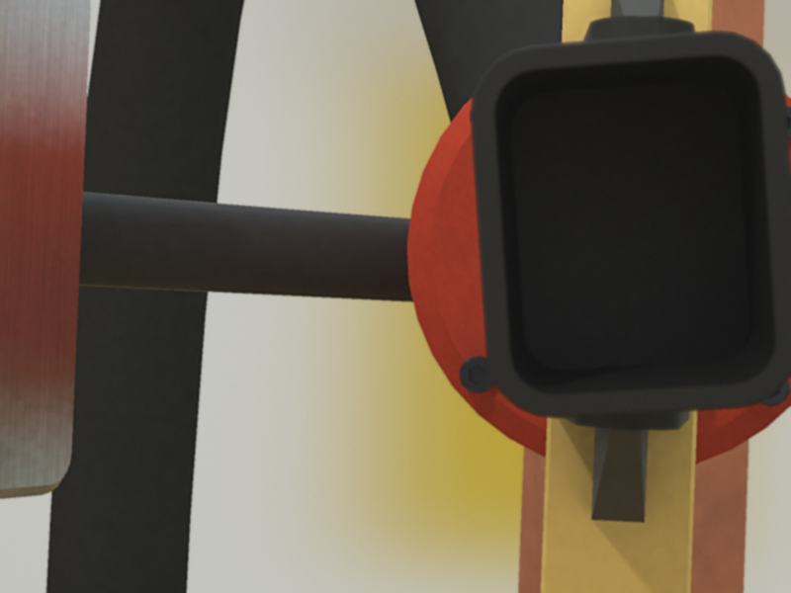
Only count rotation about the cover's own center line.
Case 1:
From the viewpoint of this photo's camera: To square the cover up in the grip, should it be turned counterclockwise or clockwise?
Clockwise
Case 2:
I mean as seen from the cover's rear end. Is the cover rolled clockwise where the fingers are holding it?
Yes
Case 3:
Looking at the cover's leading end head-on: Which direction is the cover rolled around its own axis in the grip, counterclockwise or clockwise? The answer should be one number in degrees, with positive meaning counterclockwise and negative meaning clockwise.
+6
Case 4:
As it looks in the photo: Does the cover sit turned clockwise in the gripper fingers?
No
